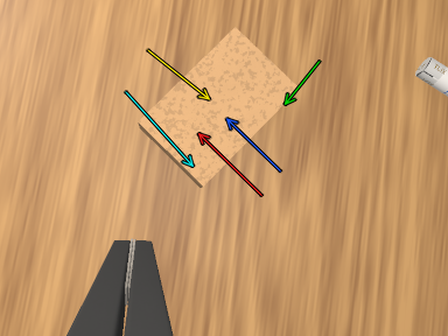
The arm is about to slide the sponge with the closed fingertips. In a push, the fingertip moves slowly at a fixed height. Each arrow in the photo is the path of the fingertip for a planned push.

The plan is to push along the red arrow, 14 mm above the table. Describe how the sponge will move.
It slides, and turns clockwise by about 25° (seen from above).
